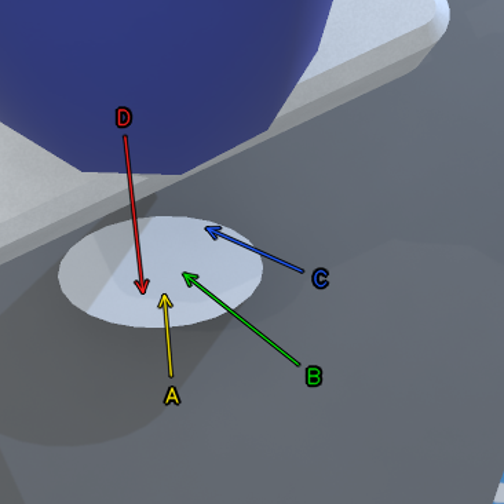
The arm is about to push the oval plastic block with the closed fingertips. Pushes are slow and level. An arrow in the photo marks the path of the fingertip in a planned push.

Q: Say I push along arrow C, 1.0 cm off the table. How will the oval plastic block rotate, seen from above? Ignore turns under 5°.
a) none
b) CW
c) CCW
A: c
